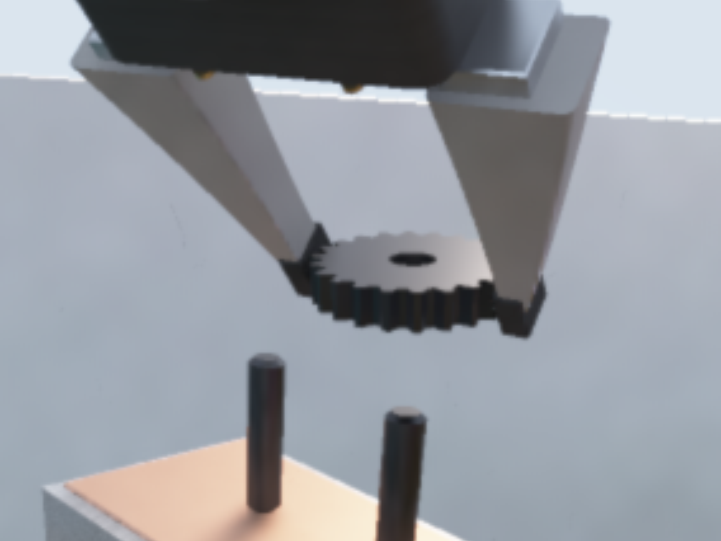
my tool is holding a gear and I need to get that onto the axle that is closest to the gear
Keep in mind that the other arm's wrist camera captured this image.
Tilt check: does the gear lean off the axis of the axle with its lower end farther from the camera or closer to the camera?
farther

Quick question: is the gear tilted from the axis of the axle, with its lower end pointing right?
yes

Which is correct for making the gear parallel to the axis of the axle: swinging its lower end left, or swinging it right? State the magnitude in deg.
4° left

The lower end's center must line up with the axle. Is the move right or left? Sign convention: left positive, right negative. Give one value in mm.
-1.0

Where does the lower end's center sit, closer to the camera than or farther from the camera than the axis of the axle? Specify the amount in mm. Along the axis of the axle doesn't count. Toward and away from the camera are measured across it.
Hard to tell from this view: somewhere between 11.0 mm closer and 1.0 mm closer. I'd look again from closer, or from another side.

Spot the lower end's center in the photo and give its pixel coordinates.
[412, 297]

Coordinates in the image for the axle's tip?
[406, 410]

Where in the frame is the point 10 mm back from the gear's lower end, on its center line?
[412, 261]

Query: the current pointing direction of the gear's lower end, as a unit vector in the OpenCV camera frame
[0.00, 0.86, 0.51]

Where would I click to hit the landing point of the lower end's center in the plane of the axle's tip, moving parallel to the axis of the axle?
[402, 416]

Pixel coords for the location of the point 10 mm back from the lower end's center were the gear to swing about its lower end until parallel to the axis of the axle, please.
[415, 260]
